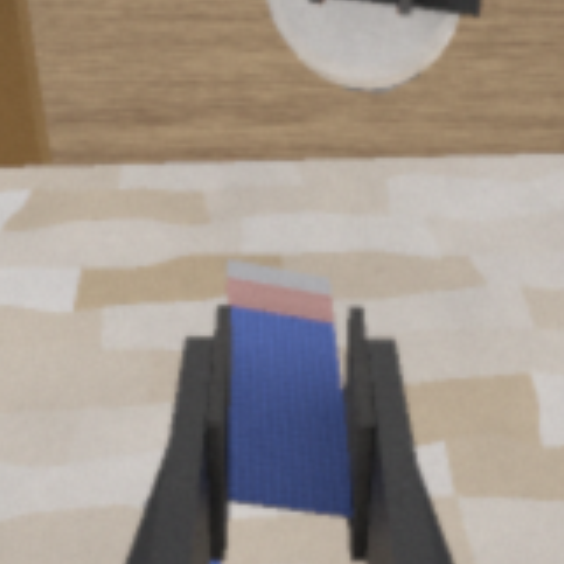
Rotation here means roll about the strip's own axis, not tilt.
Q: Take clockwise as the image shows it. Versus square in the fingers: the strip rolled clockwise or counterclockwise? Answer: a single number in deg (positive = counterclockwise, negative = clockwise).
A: -15
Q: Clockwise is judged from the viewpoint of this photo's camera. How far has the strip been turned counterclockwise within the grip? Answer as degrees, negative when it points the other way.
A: -15
